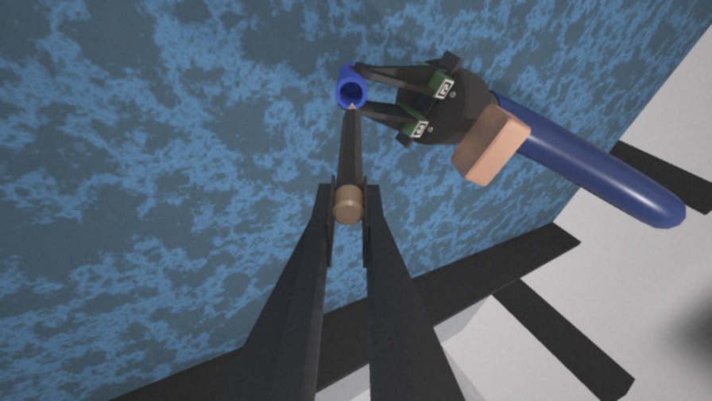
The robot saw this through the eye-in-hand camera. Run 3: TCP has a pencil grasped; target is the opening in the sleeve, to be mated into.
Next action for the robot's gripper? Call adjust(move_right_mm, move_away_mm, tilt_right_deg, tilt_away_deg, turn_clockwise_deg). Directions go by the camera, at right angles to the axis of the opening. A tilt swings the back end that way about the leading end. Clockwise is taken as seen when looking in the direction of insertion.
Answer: adjust(-0.9, -1.7, 0, 0, 0)
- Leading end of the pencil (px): (352, 104)
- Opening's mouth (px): (351, 94)
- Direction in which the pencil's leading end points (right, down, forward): [0.00, -0.56, 0.83]
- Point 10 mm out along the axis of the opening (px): (350, 98)
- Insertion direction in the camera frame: [0.00, -0.56, 0.83]
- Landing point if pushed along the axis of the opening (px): (352, 96)
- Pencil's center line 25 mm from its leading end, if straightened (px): (351, 119)
